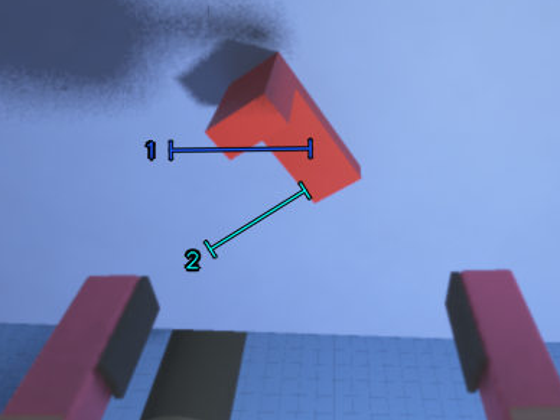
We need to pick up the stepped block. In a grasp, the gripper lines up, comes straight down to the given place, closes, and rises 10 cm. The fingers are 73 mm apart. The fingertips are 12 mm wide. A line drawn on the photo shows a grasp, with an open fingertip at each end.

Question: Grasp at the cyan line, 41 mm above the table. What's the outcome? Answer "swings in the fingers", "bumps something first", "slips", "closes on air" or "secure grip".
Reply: closes on air
